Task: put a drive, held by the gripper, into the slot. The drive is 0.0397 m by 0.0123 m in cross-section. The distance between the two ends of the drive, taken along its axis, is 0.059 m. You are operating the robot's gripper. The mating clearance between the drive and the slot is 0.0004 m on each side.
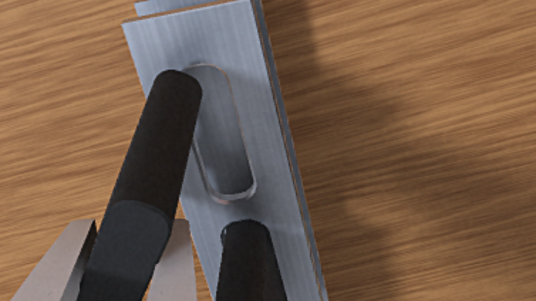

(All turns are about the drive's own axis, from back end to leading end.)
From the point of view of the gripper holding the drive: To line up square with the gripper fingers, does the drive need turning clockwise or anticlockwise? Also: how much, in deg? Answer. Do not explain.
25° anticlockwise
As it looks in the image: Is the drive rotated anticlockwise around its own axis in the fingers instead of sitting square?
no
